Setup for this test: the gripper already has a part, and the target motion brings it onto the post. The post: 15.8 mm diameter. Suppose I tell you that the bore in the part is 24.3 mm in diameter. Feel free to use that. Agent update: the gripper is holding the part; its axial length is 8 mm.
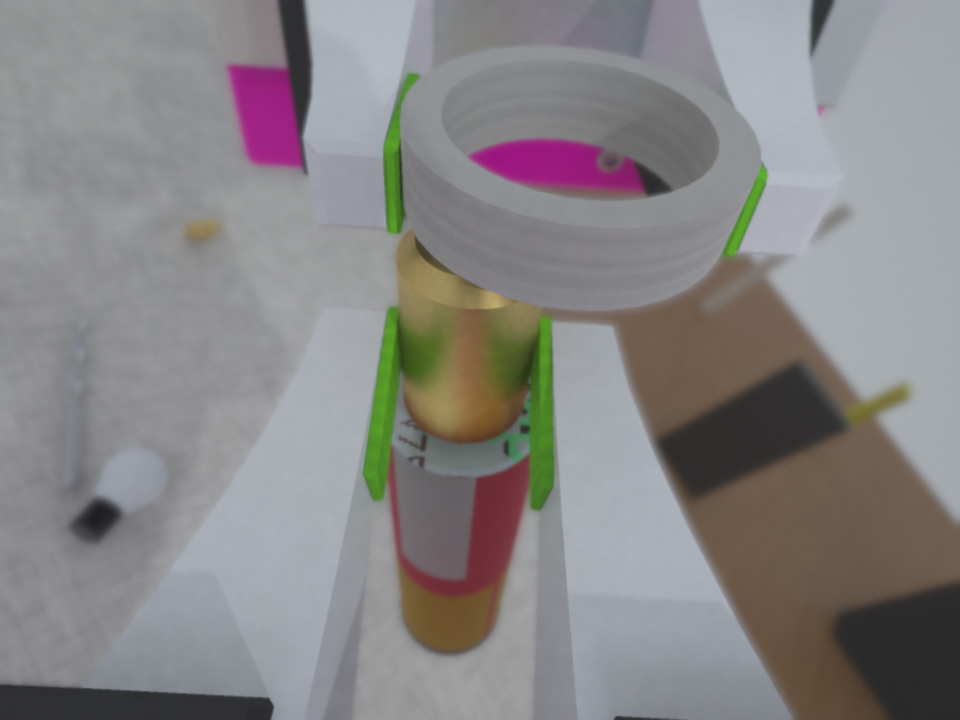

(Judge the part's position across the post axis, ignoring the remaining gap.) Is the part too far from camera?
Yes

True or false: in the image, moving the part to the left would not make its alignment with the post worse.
True

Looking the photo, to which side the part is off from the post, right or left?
Right

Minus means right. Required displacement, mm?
8 mm
